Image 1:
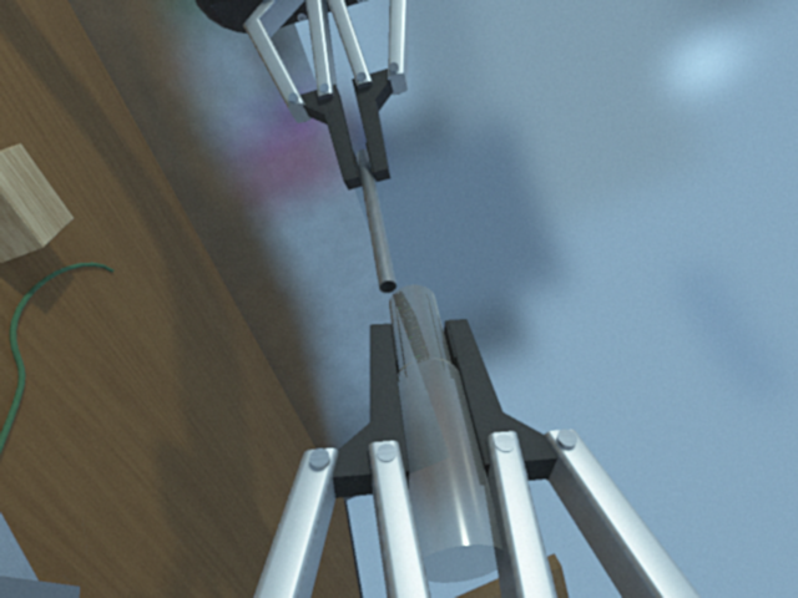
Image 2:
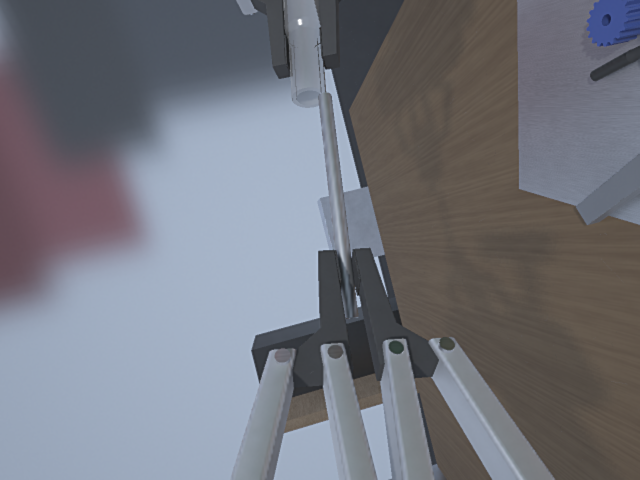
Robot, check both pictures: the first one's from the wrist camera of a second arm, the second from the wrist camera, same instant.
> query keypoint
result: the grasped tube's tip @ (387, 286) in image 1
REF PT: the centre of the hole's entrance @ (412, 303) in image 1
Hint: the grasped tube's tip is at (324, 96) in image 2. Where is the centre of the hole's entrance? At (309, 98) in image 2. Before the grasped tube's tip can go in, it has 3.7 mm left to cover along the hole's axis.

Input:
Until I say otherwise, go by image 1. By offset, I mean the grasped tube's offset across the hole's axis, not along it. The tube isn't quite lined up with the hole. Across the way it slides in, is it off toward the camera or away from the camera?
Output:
toward
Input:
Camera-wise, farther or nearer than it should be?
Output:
Nearer
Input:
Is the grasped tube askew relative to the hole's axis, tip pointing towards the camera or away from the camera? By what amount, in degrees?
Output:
Away, 3 deg
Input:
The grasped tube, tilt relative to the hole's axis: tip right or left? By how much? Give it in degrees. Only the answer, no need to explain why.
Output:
Right, 2 deg
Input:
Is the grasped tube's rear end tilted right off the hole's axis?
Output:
No
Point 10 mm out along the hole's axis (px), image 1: (408, 284)
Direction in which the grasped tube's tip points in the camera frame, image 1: [0.14, 0.68, -0.72]
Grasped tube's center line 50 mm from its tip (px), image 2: (337, 203)
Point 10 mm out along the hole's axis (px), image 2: (310, 118)
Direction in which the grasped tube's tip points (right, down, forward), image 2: [-0.10, -0.96, 0.27]
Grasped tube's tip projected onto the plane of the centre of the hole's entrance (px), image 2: (324, 89)
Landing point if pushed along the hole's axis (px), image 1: (388, 294)
